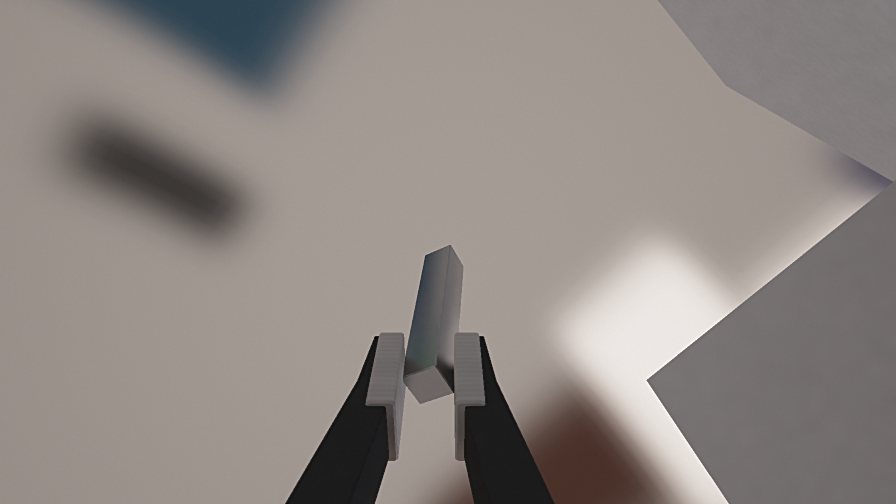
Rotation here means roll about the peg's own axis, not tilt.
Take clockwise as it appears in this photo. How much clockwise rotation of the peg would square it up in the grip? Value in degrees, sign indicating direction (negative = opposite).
27.7
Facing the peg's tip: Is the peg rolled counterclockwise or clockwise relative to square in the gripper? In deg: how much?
Clockwise, 27.7°
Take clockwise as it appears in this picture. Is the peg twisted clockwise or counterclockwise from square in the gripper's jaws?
Counterclockwise
